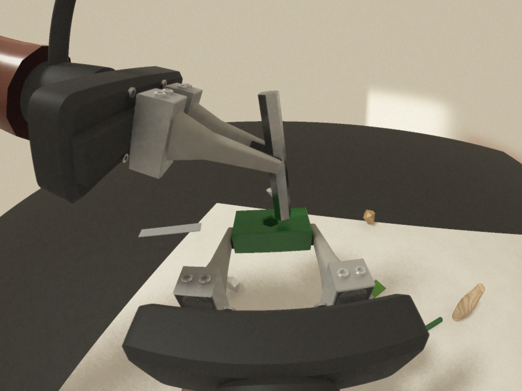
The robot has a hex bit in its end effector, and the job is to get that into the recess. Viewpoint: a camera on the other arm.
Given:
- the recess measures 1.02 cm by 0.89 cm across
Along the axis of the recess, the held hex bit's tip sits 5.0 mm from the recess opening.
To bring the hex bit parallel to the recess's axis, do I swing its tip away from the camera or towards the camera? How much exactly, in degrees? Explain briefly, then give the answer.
Tip at [283, 216]
50 mm back along its center line: [273, 134]
If it were straight, that would be at [281, 132]
The difference has a component of 1.7 px towards the camera
At about 0.46 px/mm, that's 1.7 / 0.46 = 3.7 mm
Its tail end leans asin(3.7 / 50) = 4° that way, so its tip points away from the camera
Answer: 4° towards
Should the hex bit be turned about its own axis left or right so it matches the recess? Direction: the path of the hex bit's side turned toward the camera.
right
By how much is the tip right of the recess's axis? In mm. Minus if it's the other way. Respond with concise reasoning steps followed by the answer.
Tip at [283, 216], recess at [270, 220]
Gap along the axis ≈ 5.0 mm
Pushed straight in, it lands at [283, 222]
Its miss has a component of 12.6 px right
Scale that way ≈ 1.63 px/mm
Offset = 12.6 / 1.63 = 7.7 mm
Answer: 7.7
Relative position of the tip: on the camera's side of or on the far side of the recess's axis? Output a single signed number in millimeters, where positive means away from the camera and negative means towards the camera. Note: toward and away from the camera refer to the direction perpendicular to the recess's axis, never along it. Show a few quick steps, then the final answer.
Tip at [283, 216], recess at [270, 220]
Gap along the axis ≈ 5.0 mm
Pushed straight in, it lands at [283, 222]
Its miss has a component of 2.4 px towards the camera
Scale that way ≈ 0.96 px/mm
Offset = 2.4 / 0.96 = 2.5 mm
Answer: -2.5
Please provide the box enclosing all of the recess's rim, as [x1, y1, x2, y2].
[263, 216, 277, 225]
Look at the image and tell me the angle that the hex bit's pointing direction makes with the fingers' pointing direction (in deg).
61
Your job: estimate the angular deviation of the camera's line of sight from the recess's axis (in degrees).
54
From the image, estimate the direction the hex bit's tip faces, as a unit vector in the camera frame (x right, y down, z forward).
[0.14, 0.83, 0.54]
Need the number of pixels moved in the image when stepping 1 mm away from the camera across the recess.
0.9
